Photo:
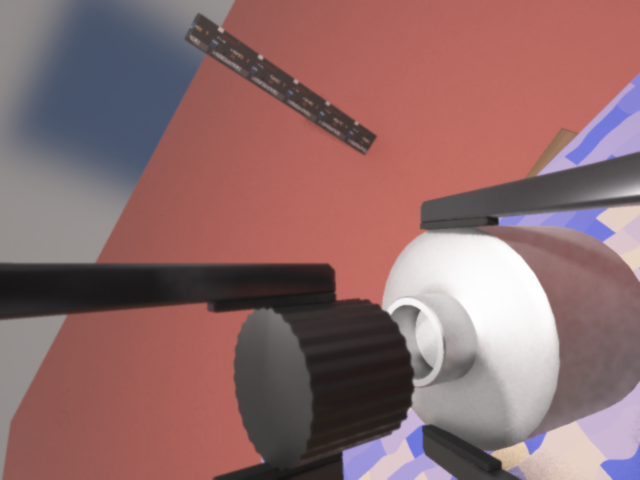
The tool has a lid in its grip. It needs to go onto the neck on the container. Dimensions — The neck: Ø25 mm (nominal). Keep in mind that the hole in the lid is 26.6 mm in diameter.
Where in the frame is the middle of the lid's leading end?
(364, 366)

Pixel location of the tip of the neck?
(410, 341)

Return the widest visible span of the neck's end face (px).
89

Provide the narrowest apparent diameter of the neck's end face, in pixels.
59

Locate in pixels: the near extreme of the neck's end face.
(441, 335)

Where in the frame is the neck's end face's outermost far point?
(383, 346)

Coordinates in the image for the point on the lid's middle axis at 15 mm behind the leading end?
(312, 376)

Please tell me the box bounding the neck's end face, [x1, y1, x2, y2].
[381, 298, 443, 386]

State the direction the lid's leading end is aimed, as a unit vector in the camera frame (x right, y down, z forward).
[0.81, 0.00, 0.59]

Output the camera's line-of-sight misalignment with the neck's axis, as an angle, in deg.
48

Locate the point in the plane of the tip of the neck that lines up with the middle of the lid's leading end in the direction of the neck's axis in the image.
(428, 353)

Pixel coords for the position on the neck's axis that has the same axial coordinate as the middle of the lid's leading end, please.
(347, 352)

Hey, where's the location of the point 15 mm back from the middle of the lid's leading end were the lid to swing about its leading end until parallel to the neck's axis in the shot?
(310, 376)

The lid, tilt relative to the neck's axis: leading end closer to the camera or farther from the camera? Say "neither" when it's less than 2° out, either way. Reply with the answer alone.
farther

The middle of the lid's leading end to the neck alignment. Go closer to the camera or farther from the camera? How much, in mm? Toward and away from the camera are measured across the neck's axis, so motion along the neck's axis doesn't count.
5.8 mm farther

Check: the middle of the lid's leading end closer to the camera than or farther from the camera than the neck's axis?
closer
